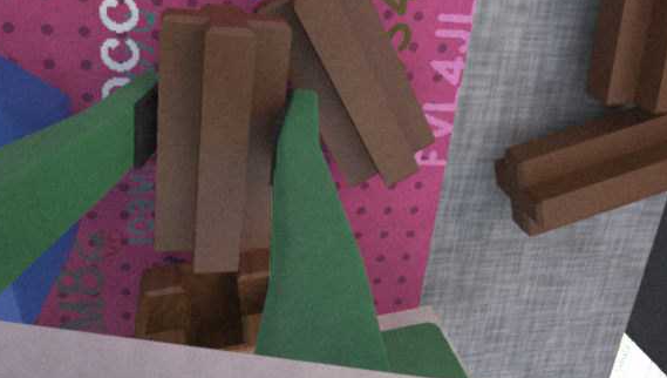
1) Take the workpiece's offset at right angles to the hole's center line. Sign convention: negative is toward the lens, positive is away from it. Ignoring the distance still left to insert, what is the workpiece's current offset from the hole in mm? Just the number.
5
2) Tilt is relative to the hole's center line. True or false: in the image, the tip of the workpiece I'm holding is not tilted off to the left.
False
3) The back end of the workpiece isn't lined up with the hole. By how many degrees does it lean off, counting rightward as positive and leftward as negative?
+10°
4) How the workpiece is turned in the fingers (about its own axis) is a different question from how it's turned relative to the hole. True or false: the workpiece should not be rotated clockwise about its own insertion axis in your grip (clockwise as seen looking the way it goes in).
False
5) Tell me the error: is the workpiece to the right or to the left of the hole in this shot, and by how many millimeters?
To the right, 2 millimeters
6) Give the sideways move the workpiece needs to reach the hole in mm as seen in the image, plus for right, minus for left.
-2 mm
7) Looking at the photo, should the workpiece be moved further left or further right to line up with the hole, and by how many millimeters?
Further left, 2 mm
